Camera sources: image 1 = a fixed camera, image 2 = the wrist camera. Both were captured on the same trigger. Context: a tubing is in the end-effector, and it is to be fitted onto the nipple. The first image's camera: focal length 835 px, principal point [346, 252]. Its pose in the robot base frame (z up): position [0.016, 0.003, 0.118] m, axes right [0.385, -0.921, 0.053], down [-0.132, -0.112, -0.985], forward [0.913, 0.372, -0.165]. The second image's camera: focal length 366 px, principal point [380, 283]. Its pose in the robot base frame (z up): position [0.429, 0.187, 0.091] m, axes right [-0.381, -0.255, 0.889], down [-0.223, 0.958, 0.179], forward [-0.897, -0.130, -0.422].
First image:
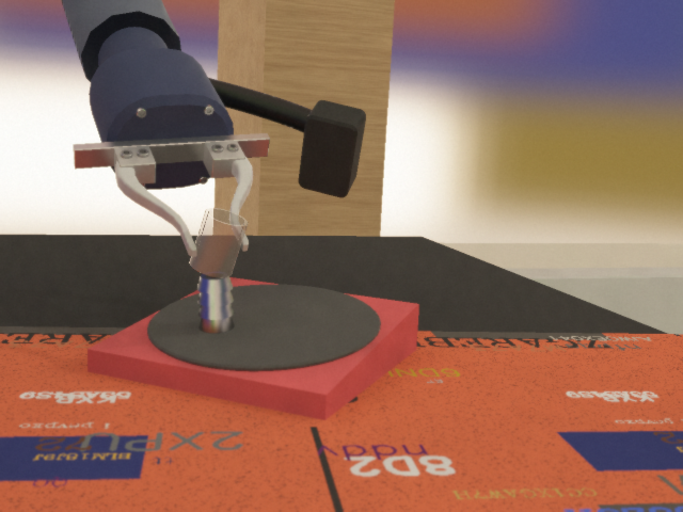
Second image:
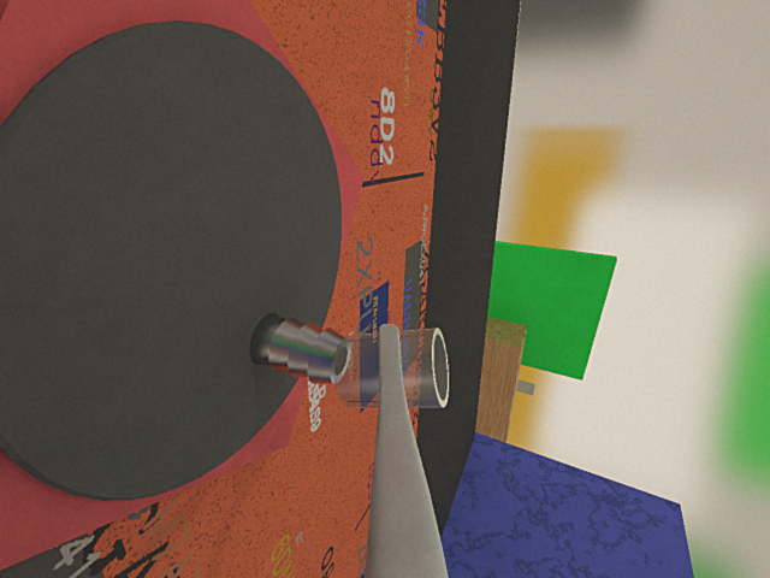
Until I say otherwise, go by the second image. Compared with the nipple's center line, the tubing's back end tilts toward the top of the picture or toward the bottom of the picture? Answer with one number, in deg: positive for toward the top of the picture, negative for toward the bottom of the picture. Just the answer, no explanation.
+17
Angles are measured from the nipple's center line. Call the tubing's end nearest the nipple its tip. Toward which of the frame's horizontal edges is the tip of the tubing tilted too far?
Toward the bottom edge
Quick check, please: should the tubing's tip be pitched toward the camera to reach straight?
Yes
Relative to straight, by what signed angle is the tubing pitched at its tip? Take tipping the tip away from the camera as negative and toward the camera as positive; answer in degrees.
-7°
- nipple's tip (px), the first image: [214, 275]
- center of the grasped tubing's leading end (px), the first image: [210, 268]
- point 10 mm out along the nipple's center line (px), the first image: [213, 254]
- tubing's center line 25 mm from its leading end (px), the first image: [226, 218]
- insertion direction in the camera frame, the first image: [-0.01, 0.96, 0.28]
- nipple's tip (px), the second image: [341, 361]
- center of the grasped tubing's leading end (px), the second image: [349, 370]
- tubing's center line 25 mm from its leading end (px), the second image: [438, 366]
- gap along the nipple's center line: 3.2 mm
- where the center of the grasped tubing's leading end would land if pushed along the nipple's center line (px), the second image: [339, 367]
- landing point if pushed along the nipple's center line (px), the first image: [210, 275]
